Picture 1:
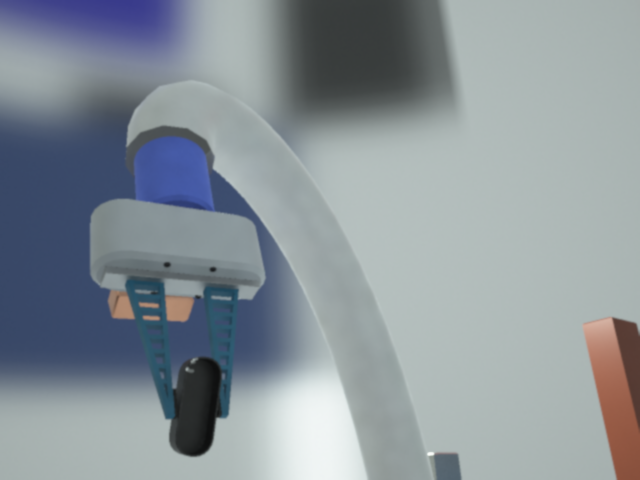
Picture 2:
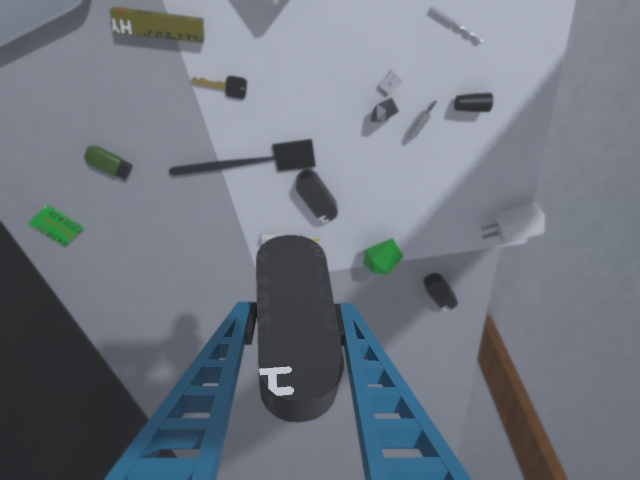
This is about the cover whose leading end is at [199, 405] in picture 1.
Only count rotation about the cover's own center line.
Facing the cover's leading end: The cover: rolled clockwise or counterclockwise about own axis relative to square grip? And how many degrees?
Clockwise, 6°

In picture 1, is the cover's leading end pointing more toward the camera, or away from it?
Toward

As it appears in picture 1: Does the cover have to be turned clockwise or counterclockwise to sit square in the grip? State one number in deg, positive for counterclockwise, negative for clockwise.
6

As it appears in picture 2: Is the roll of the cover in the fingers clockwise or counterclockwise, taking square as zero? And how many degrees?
Counterclockwise, 6°
